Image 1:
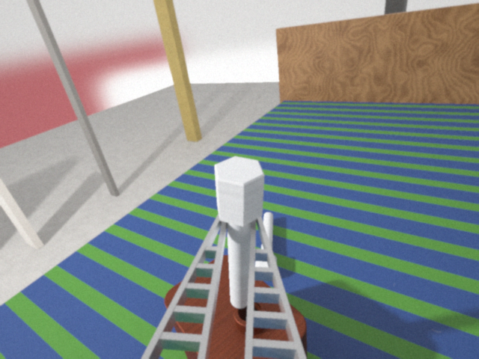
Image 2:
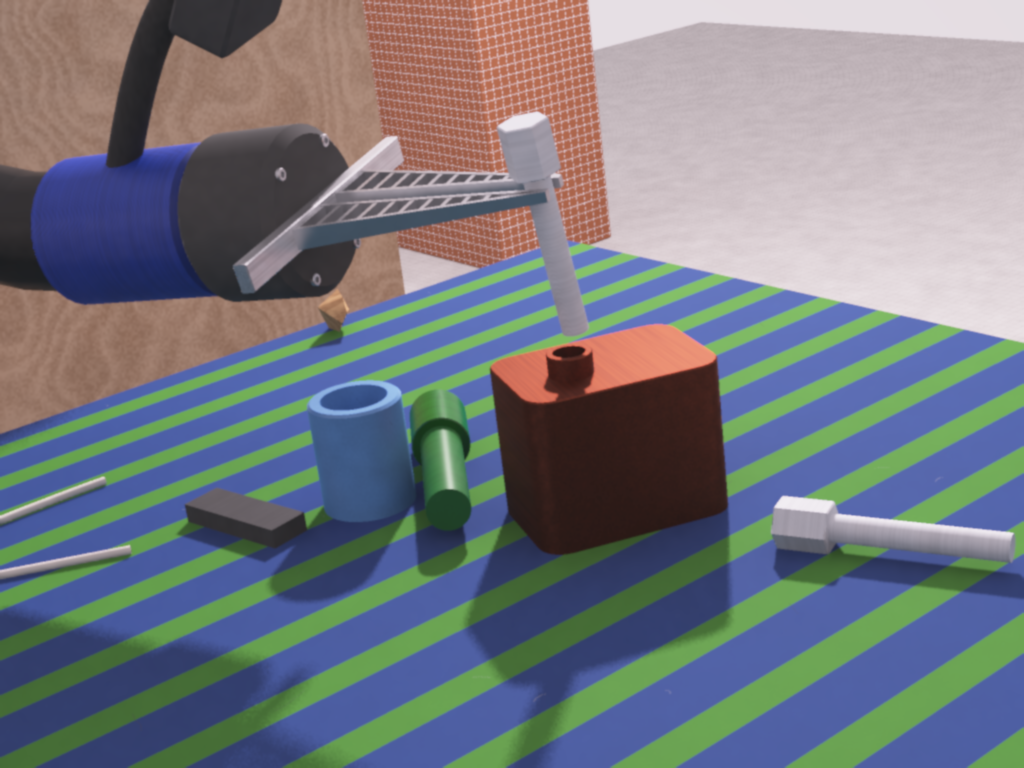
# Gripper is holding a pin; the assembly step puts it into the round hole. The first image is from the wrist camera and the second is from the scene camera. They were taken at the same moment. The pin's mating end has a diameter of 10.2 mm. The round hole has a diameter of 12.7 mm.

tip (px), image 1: (240, 299)
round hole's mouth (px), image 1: (249, 310)
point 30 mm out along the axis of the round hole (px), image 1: (242, 271)
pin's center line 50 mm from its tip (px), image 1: (239, 233)
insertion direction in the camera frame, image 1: [0.14, 0.86, 0.50]
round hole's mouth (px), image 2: (568, 351)
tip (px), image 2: (575, 330)
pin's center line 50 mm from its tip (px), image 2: (544, 207)
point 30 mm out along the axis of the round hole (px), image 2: (560, 275)
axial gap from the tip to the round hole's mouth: 7.0 mm
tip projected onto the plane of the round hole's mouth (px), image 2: (577, 347)
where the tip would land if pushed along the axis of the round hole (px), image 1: (241, 307)
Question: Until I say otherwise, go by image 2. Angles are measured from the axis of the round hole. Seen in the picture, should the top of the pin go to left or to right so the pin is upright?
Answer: right
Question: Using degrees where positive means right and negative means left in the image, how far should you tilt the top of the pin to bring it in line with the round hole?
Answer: 8°
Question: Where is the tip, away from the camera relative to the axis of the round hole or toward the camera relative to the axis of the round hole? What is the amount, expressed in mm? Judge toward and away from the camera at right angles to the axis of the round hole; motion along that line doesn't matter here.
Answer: away, 3.2 mm
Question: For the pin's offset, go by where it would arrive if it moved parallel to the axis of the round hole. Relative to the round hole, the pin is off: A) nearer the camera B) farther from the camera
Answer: B
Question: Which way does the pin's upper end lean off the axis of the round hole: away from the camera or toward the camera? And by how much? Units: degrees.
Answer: toward, 5°
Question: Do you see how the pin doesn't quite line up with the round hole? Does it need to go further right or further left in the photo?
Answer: It needs to go further left.
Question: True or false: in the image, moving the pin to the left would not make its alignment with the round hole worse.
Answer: True
